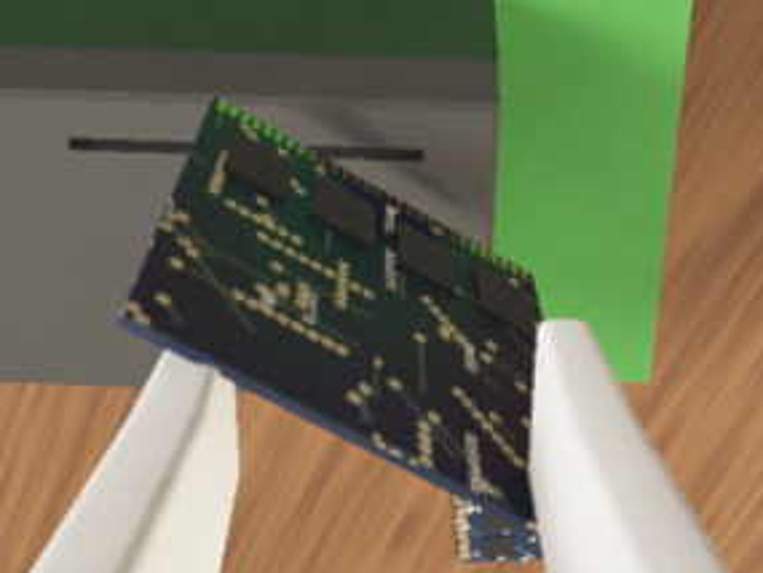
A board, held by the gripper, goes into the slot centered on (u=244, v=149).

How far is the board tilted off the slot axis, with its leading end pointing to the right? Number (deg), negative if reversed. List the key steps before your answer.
Leading end at (376, 191)
50 mm back along its center line: (371, 370)
If it were straight, that would be at (346, 369)
The difference has a component of 23.9 px to the right
At about 8.38 px/mm, that's 23.9 / 8.38 = 2.9 mm
Its rear end leans asin(2.9 / 50) = 3° that way, so its leading end points to the left
So: -3

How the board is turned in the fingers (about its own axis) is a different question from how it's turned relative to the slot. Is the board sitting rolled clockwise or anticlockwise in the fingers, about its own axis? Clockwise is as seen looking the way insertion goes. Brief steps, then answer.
Across its leading end, its midline runs from (217, 102) to (525, 275)
Square in the fingers, that would run from (196, 190) to (556, 193)
So it's rolled about 31° clockwise
So: Clockwise

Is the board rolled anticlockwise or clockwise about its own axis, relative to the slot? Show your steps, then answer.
Across its leading end, its midline runs from (217, 102) to (525, 275)
Matched to the slot, that would run from (196, 190) to (556, 193)
So it's rolled about 31° clockwise
So: Clockwise

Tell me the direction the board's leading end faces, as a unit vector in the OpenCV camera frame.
[-0.01, -0.37, 0.93]

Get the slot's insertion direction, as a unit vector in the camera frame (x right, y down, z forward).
[0.05, -0.37, 0.93]

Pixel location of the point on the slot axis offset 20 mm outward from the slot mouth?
(221, 201)

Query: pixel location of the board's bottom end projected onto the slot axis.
(234, 172)

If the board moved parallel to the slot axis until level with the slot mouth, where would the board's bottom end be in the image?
(380, 167)
